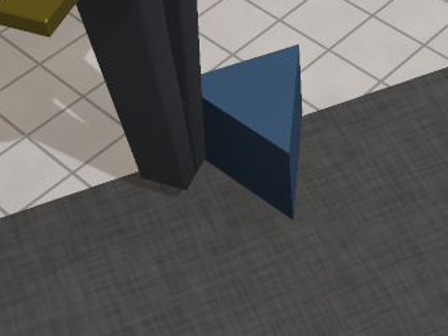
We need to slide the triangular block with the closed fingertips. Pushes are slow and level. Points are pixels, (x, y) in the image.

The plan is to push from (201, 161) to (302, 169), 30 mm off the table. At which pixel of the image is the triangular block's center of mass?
(258, 126)

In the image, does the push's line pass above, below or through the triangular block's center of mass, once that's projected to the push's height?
Below it

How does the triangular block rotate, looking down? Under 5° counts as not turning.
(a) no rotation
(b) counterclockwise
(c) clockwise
b
